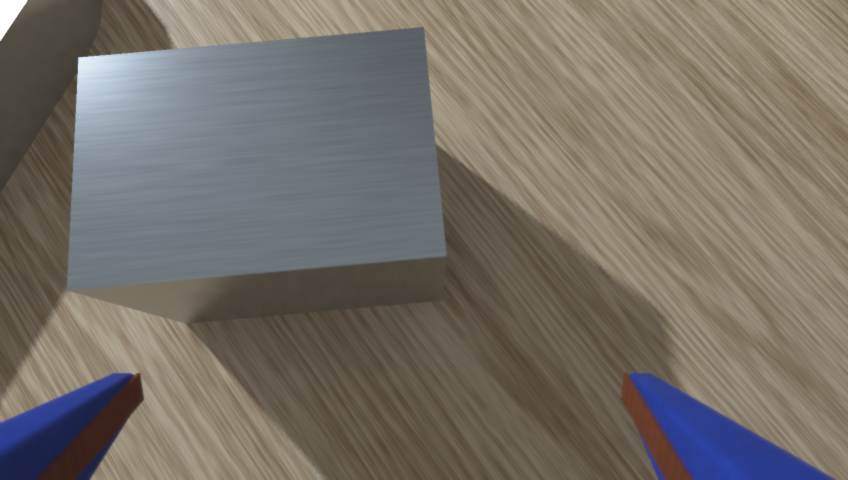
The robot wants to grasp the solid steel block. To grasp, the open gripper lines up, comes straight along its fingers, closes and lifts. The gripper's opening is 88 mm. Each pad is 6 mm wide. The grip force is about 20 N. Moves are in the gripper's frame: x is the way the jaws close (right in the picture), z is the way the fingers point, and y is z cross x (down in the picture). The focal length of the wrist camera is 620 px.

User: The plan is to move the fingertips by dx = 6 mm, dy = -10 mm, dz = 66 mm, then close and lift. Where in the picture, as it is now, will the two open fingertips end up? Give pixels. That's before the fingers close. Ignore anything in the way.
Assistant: (264, 235) and (577, 234)

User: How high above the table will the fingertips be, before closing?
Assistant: 53 mm

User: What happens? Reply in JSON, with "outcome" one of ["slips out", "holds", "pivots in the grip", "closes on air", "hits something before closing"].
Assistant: {"outcome": "hits something before closing"}
